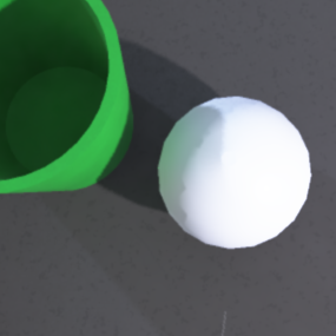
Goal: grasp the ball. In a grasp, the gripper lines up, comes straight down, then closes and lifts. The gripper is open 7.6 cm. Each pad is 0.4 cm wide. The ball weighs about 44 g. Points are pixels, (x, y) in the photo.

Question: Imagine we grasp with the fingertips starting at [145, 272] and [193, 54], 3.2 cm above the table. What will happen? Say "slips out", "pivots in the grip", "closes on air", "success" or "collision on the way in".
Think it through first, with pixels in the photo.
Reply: Way in: clear.
The fingers overlap it by 1.1 cm from their tips.
They meet a corner or a slope.
That's too steep for friction to hold.
Answer: slips out
